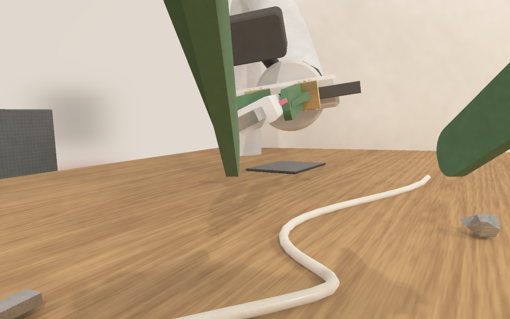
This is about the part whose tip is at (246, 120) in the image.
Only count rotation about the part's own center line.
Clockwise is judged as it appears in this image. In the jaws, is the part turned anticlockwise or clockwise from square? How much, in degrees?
17.8° anticlockwise
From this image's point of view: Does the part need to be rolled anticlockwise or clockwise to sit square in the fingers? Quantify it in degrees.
17.8° clockwise
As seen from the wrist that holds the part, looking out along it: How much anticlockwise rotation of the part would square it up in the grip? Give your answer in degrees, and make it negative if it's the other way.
17.8
